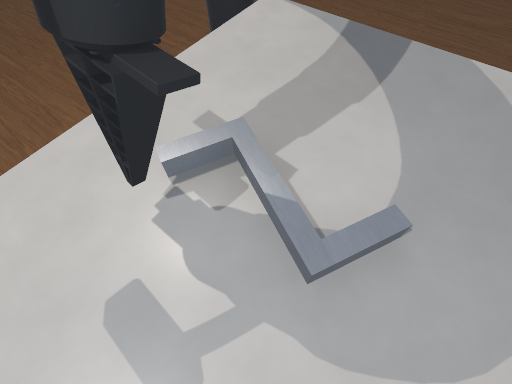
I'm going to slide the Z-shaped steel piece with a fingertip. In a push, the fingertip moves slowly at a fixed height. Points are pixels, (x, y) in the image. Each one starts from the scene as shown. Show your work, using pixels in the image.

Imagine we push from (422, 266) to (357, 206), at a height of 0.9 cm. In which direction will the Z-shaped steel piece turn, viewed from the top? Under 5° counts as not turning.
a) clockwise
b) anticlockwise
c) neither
Center of mass: (271, 189)
Looking along the push, its line passes 4.8 cm right of the center of mass.
Pushing on the right turns it counterclockwise.
Answer: b

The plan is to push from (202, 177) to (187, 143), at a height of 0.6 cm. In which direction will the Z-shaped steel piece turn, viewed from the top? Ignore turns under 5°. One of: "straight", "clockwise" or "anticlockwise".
Center of mass: (271, 189)
Looking along the push, its line passes 4.9 cm left of the center of mass.
Pushing on the left turns it clockwise.
Answer: clockwise

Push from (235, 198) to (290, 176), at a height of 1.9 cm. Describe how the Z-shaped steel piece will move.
Center of mass: (271, 189)
The line of the push goes through the center of mass.
That leaves almost no lever to turn it.
Answer: It slides along with almost no turn.
